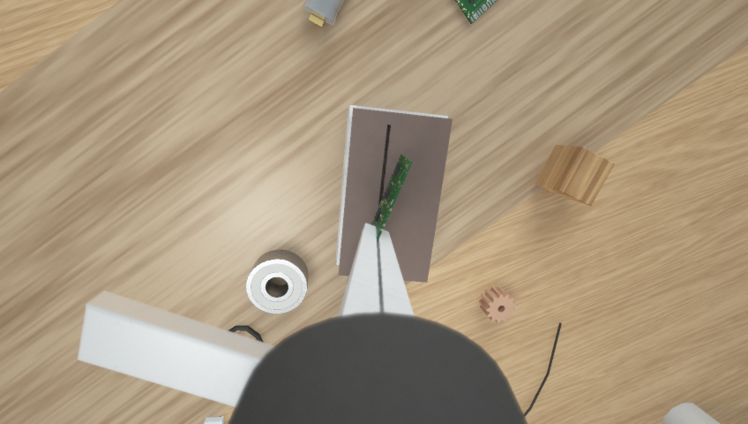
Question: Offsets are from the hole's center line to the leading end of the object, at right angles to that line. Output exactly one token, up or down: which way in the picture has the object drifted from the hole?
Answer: down
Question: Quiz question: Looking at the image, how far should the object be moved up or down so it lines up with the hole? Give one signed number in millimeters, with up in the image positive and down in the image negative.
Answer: +14 mm
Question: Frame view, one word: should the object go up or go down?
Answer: up
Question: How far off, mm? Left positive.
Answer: 4 mm
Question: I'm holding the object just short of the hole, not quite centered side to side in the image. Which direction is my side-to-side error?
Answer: Leftward.
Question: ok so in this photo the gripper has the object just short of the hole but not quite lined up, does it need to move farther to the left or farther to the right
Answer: farther to the right
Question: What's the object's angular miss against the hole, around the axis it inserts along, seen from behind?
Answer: 16 degrees clockwise
